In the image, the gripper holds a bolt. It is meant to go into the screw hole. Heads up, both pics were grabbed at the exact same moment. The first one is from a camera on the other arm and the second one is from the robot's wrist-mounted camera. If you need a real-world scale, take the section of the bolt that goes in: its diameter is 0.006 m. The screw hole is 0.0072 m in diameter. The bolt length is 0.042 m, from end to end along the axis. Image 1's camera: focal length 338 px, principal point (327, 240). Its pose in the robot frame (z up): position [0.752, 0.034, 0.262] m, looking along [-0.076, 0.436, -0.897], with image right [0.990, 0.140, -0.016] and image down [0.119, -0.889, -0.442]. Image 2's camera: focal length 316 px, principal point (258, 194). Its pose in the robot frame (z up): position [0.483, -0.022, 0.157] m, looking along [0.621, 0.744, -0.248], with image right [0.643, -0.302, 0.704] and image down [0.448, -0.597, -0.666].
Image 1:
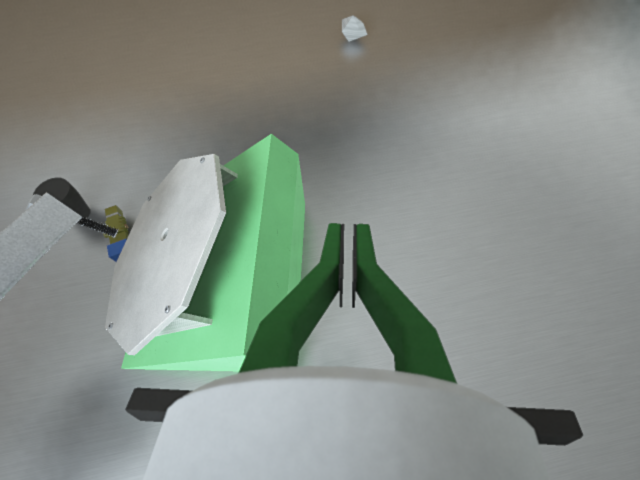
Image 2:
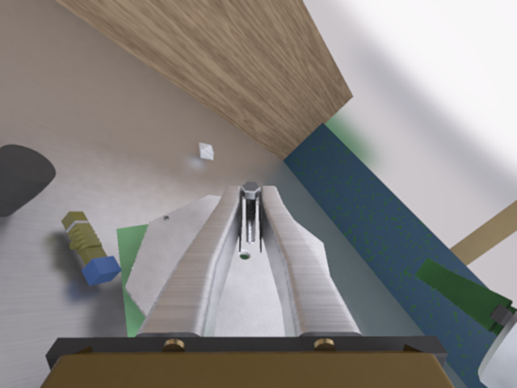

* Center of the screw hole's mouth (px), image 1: (164, 234)
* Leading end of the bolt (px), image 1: (116, 233)
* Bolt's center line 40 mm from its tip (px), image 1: (33, 203)
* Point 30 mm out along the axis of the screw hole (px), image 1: (115, 215)
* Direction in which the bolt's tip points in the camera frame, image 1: [0.73, 0.39, 0.56]
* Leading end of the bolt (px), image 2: (250, 240)
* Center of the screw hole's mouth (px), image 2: (244, 254)
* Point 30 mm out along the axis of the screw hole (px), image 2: (251, 224)
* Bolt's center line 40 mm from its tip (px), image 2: (250, 188)
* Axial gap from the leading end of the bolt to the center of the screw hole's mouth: 26 mm
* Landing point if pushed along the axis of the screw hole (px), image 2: (244, 265)
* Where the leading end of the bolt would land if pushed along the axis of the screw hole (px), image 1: (158, 248)
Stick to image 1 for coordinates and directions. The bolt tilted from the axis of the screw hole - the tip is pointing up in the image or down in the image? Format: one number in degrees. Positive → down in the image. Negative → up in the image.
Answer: 1
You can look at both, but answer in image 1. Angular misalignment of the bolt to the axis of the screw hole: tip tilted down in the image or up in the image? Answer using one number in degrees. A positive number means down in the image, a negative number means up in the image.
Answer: 1
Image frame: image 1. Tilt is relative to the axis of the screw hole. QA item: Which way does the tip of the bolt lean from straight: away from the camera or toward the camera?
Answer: The tip leans 9° toward the camera.
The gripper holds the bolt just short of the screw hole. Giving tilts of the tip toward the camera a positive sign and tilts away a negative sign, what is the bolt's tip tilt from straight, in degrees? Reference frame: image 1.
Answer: +9°
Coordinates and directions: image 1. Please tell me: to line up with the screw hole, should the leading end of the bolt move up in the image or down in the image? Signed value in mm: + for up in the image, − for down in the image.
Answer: 10
